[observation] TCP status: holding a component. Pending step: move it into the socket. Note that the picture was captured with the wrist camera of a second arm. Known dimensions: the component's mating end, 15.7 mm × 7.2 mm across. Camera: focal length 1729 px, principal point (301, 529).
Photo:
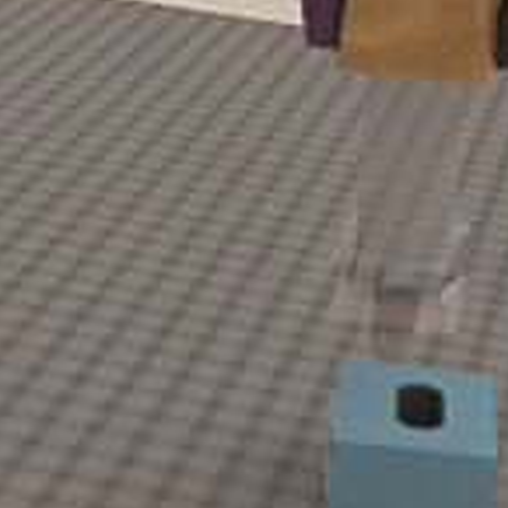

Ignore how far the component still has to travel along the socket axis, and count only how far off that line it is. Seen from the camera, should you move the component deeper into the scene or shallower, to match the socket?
Shallower

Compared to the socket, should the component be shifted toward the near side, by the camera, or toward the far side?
Toward the near side, 3 mm.

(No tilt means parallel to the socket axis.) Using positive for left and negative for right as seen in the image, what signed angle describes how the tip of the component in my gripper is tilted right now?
-2°

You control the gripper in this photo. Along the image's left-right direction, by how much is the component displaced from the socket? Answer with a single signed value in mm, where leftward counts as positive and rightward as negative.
+6 mm

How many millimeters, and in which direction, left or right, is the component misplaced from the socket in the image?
6 mm, left
